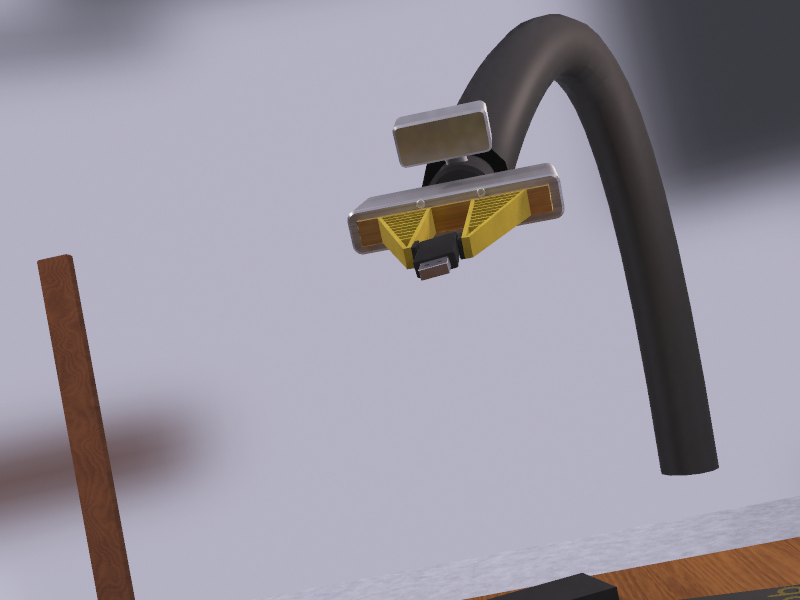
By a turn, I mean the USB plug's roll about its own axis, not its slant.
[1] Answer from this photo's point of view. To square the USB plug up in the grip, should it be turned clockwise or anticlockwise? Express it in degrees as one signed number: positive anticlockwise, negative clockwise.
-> -5
